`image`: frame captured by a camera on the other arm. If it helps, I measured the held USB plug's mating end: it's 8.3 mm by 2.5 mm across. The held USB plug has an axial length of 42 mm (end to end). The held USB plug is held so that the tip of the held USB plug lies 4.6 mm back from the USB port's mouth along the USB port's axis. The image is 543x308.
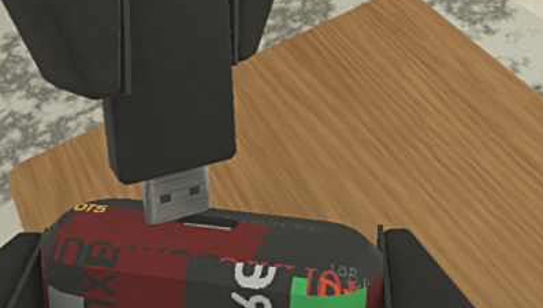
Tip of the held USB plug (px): [178, 214]
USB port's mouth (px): [207, 221]
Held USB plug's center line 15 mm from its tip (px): [169, 101]
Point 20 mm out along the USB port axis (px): [206, 79]
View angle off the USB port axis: 63°
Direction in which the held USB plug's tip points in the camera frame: [0.01, 0.95, 0.31]
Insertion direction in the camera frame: [-0.04, 0.97, 0.24]
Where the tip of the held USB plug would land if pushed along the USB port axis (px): [179, 247]
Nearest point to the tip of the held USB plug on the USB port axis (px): [207, 190]
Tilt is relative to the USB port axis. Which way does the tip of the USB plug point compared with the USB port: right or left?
Right
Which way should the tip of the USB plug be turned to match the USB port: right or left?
Left
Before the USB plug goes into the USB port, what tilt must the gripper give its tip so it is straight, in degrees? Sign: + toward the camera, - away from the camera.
+4°
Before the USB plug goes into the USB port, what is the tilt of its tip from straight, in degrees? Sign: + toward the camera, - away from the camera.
-4°
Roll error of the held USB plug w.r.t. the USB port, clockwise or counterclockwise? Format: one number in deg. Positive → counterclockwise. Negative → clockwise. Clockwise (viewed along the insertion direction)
40
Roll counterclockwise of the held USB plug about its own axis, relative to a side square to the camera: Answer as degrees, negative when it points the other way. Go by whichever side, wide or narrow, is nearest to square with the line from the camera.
17
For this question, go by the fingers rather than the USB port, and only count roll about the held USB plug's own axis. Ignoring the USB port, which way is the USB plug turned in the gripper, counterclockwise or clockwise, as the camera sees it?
It's turned clockwise in the gripper.
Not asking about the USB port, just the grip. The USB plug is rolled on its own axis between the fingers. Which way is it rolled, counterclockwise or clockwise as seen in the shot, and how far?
Clockwise, 23°
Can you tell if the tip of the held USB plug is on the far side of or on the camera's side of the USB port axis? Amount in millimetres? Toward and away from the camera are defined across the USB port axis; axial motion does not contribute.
6.6 mm to the camera's side
